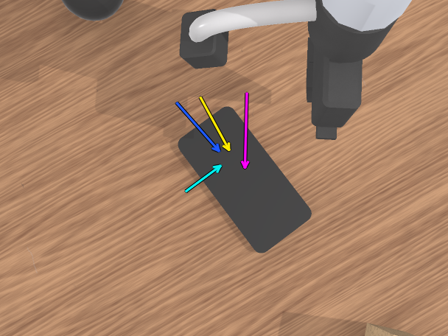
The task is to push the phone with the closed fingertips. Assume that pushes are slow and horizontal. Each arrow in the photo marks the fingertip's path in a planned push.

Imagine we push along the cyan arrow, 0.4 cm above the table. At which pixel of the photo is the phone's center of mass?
(244, 179)

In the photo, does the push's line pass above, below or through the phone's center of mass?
Above it

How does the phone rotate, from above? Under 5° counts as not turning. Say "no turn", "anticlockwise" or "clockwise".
clockwise
